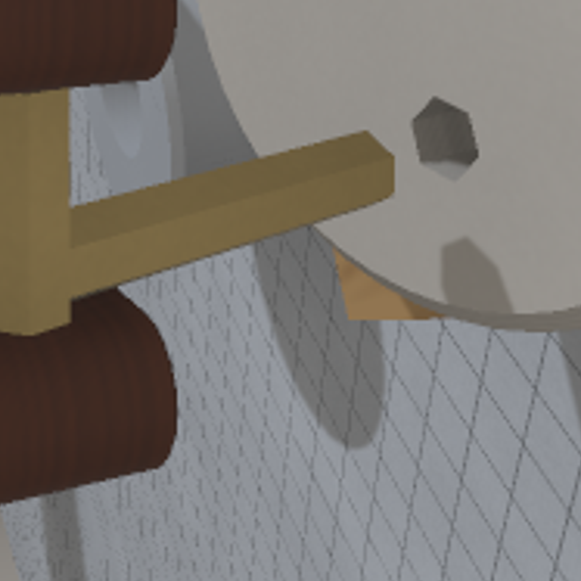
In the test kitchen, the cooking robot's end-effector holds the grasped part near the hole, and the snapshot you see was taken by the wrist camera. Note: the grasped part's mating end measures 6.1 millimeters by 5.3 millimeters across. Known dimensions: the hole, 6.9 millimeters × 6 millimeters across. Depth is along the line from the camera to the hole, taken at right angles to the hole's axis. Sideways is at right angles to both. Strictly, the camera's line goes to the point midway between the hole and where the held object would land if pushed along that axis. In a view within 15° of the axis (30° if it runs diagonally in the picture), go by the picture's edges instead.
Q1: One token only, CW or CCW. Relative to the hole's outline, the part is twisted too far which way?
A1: CW

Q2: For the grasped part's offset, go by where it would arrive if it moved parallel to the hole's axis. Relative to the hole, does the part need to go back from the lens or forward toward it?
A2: Forward toward the lens, 3 mm.

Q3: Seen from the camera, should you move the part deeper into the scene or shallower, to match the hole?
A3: Shallower

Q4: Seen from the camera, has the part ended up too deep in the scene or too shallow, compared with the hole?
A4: Too deep
